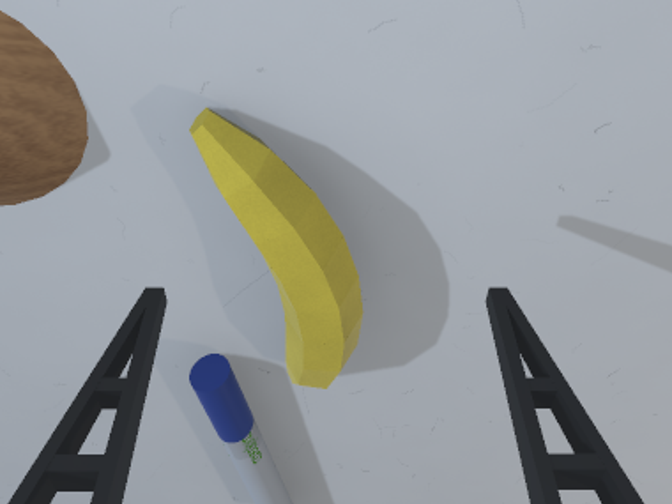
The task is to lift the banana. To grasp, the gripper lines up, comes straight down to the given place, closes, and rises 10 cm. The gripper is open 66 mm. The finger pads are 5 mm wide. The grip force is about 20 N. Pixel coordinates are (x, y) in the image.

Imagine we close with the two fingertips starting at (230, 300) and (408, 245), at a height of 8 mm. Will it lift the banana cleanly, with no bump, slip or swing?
Yes.
